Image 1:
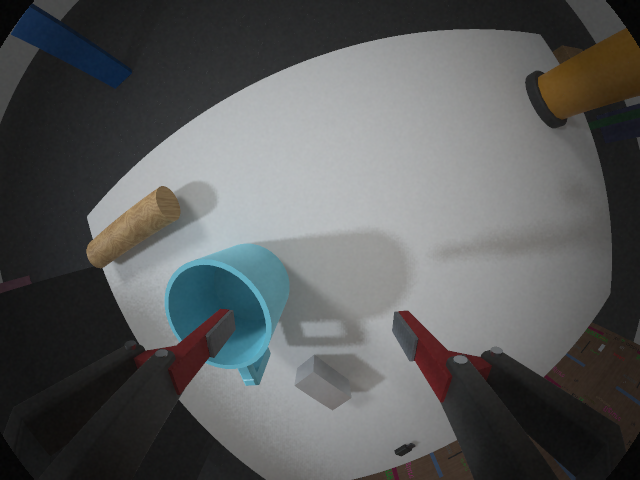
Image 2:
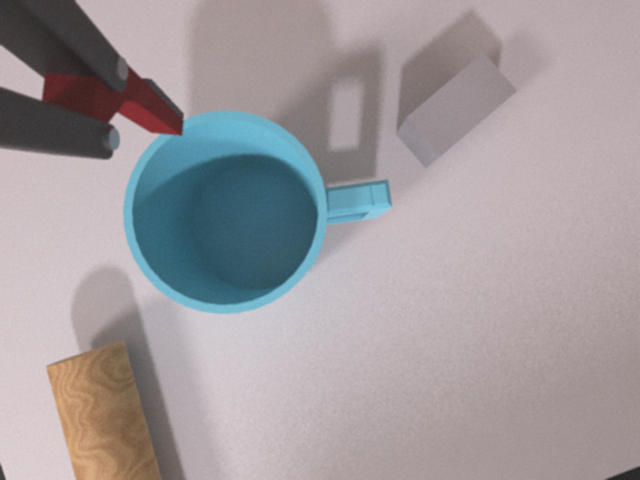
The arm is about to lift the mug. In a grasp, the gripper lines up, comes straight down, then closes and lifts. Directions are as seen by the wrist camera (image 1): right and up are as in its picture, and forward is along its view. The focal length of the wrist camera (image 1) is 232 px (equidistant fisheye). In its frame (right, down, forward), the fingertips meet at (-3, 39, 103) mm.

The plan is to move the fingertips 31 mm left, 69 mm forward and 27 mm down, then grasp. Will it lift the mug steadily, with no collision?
Yes
